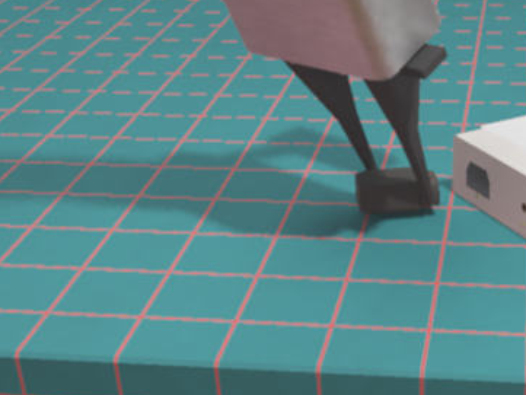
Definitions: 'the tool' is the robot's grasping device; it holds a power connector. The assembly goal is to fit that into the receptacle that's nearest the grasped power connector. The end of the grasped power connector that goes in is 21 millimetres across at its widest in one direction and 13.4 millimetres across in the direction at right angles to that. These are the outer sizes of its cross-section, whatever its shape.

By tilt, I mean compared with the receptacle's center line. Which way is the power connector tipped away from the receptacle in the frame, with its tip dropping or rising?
dropping
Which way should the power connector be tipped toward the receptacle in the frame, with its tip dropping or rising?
rising
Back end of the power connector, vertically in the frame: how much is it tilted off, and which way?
9°, up
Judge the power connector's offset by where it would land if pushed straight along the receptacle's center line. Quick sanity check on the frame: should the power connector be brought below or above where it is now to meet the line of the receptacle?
Below
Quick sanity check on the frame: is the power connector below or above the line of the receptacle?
Above
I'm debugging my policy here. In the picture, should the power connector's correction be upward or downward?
Downward
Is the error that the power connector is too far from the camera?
Yes
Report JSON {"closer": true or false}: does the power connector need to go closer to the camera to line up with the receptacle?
{"closer": true}
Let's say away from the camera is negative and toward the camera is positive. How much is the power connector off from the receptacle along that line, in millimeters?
-11 mm
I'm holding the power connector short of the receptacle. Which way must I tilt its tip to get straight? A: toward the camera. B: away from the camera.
B
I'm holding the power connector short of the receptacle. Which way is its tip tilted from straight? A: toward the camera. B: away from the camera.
A
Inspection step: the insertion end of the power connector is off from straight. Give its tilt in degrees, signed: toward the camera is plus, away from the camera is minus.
18°
